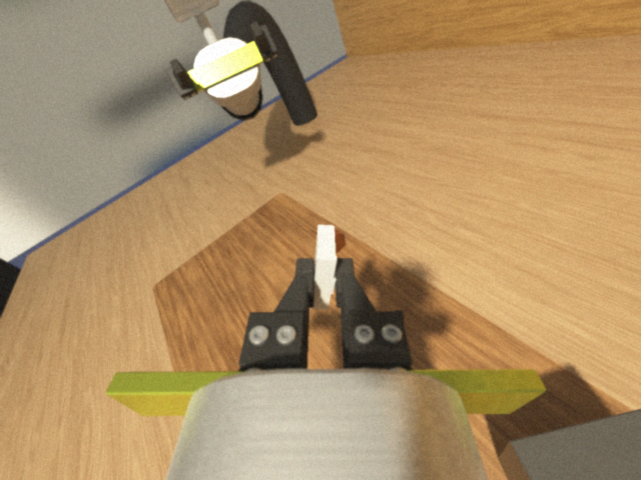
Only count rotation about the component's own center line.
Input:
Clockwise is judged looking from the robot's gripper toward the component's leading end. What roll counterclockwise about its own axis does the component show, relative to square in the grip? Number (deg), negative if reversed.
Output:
-5
